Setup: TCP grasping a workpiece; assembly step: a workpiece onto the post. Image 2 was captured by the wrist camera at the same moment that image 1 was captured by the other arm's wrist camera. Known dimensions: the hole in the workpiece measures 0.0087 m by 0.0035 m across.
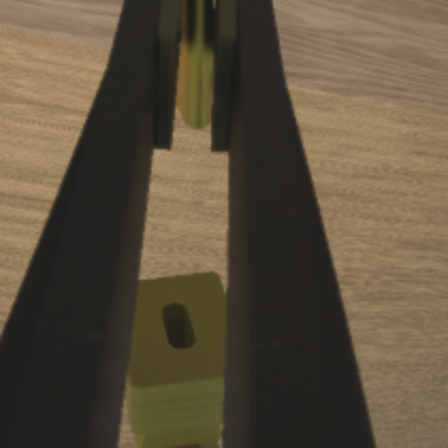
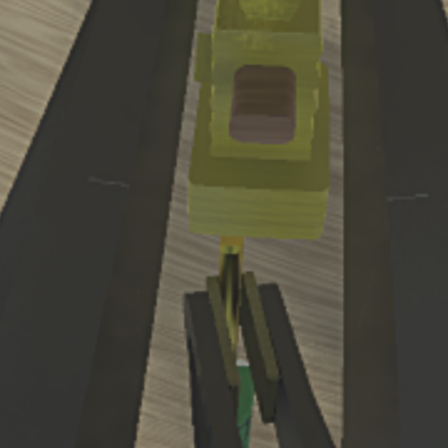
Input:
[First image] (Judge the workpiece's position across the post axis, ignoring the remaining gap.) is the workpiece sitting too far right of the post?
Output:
no

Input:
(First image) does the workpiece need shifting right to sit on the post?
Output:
yes

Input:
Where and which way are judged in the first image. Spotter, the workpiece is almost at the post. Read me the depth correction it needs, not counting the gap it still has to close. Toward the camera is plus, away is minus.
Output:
-10.7 mm

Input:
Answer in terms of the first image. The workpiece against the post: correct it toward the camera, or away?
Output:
away
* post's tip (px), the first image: (192, 115)
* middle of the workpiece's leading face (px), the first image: (178, 325)
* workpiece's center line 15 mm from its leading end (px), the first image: (175, 398)
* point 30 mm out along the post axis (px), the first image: (187, 294)
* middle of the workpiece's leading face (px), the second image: (259, 172)
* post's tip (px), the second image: (232, 228)
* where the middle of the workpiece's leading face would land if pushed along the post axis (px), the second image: (251, 286)
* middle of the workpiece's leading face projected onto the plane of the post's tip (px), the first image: (182, 163)
